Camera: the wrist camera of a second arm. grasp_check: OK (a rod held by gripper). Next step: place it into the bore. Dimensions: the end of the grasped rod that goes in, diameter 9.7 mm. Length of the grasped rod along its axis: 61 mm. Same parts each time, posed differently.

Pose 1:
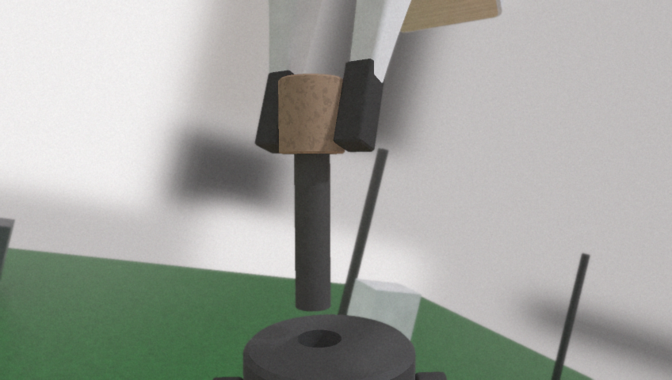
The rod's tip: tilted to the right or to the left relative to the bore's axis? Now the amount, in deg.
0 degrees
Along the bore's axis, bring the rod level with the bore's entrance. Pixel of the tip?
(313, 336)

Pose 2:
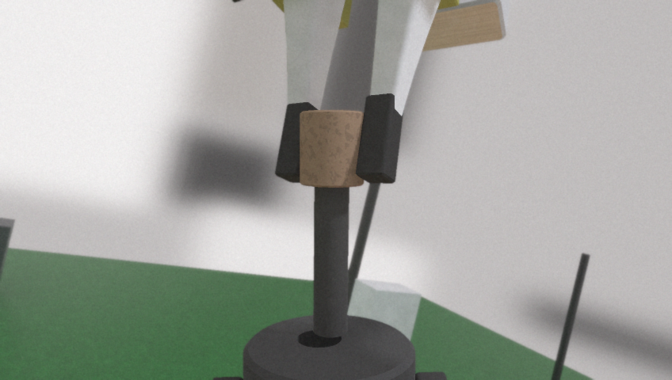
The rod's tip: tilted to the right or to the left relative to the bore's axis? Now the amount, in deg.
Left, 1 degree
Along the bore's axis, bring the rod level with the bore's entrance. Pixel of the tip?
(330, 331)

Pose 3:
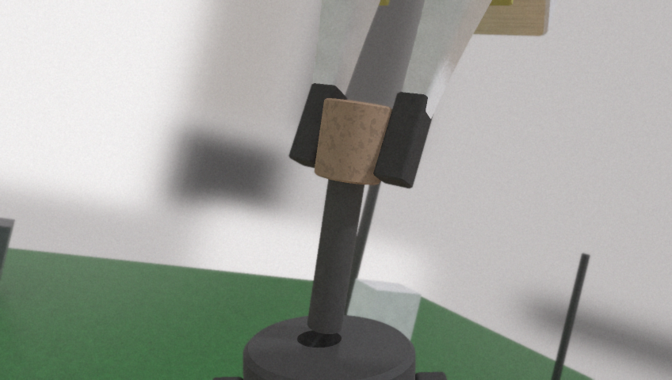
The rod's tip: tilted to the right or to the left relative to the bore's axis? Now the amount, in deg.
Left, 8 degrees
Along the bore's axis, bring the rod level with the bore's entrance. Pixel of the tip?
(324, 335)

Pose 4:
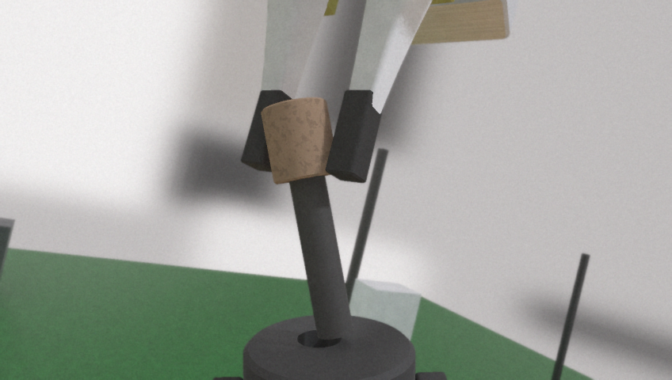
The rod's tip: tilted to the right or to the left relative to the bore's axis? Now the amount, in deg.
Right, 10 degrees
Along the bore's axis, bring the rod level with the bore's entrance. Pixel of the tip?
(335, 343)

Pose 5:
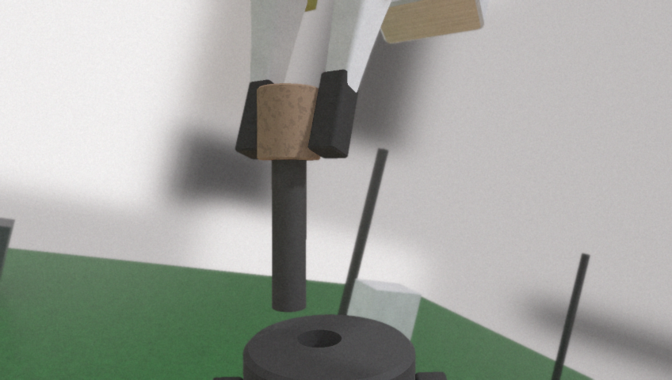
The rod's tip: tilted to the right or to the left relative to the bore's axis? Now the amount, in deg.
Left, 1 degree
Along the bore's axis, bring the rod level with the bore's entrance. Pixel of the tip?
(289, 331)

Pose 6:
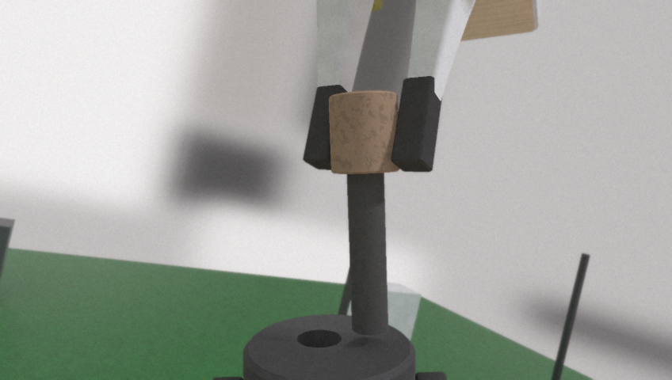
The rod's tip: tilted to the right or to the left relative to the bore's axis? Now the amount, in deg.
Right, 2 degrees
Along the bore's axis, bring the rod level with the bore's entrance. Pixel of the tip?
(370, 342)

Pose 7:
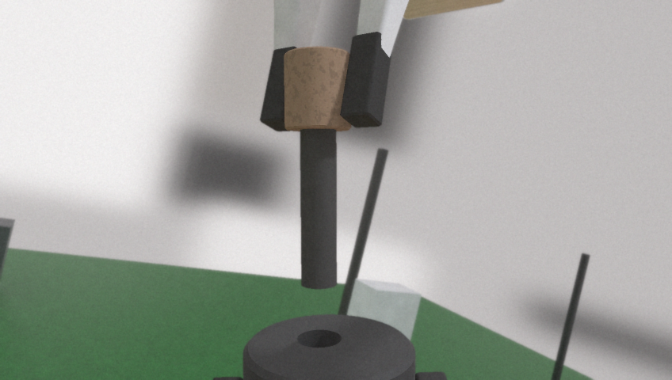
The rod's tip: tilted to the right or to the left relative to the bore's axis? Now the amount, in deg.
0 degrees
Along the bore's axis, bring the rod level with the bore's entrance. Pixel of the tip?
(319, 338)

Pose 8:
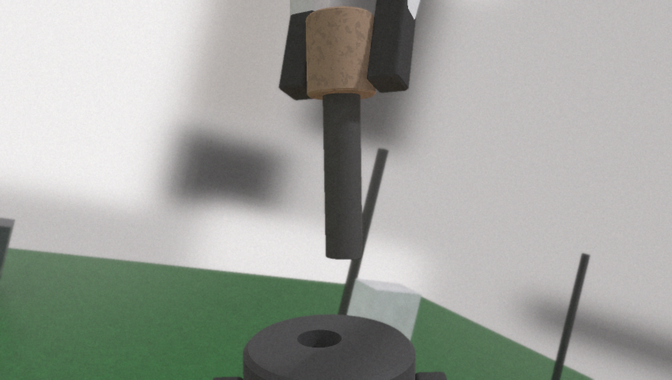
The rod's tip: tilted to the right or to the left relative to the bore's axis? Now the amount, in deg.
Right, 1 degree
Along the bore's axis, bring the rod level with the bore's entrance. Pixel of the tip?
(344, 343)
